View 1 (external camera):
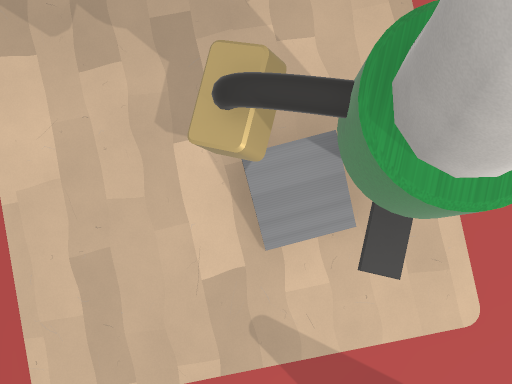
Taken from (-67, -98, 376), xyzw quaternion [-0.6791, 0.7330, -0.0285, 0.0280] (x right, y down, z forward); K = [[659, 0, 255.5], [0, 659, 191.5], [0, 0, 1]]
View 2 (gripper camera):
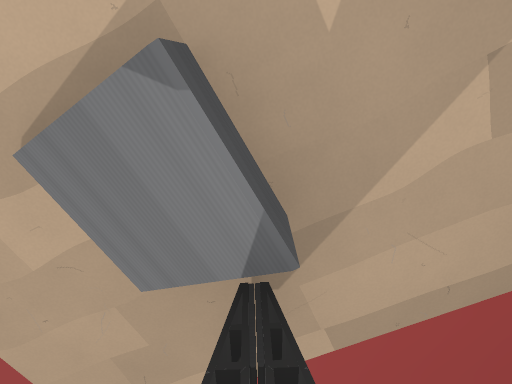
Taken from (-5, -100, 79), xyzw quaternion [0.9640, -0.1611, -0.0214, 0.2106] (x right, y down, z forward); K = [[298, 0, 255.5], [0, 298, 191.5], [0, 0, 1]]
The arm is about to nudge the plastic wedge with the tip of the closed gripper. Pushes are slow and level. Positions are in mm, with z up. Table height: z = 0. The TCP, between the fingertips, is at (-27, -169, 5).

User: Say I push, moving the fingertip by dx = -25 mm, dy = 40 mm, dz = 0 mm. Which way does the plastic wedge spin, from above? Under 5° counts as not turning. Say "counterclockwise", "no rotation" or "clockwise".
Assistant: clockwise
